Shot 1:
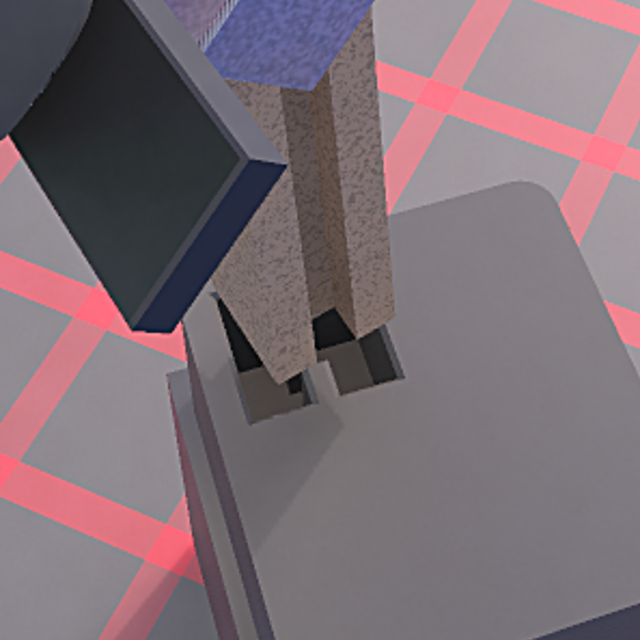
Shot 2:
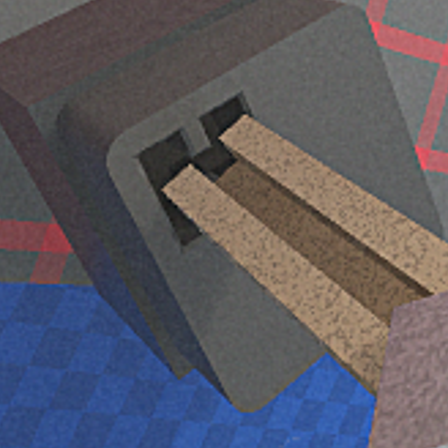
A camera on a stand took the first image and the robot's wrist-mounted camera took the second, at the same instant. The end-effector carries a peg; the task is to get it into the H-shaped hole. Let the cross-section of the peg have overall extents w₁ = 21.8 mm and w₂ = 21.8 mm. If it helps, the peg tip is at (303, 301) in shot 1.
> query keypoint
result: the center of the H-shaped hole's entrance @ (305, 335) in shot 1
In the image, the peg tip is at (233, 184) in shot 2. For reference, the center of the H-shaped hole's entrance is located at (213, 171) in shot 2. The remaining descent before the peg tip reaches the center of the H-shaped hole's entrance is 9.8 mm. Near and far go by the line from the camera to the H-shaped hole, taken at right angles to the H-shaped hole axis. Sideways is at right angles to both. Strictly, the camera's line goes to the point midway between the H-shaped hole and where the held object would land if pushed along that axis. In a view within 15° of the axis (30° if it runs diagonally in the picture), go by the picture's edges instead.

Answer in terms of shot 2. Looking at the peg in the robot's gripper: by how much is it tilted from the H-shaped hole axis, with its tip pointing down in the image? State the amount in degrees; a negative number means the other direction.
-4
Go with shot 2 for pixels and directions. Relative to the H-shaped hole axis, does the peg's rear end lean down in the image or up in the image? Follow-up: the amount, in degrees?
Down, 4°
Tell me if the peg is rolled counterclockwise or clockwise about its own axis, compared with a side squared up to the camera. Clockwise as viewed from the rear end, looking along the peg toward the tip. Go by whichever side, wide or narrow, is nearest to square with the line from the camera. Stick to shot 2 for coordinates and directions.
Clockwise
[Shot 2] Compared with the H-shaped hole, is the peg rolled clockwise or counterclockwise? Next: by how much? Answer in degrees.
Counterclockwise, 14°
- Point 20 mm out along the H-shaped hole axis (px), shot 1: (300, 263)
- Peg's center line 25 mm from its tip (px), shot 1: (291, 214)
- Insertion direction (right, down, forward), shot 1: [-0.02, 0.73, 0.69]
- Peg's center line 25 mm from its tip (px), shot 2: (290, 229)
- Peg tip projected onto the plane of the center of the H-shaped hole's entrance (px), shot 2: (213, 171)
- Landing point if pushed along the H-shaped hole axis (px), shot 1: (305, 335)
